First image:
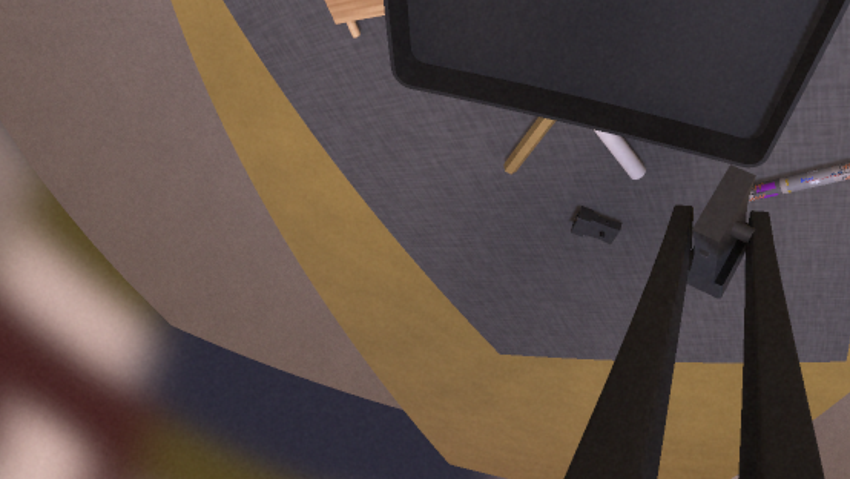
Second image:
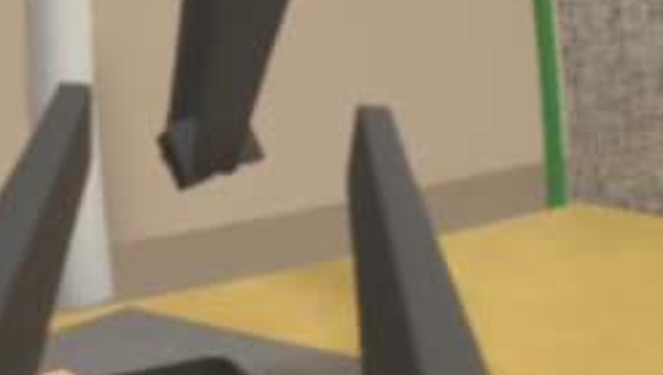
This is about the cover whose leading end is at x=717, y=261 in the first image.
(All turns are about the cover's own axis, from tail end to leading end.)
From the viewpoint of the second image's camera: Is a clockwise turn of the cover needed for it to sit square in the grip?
yes
